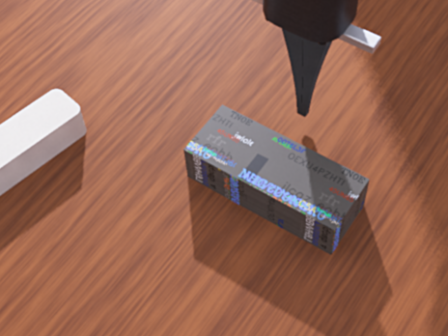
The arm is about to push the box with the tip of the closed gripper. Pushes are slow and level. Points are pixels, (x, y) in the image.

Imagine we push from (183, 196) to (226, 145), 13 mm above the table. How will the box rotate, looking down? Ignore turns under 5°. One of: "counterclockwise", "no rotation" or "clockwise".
clockwise
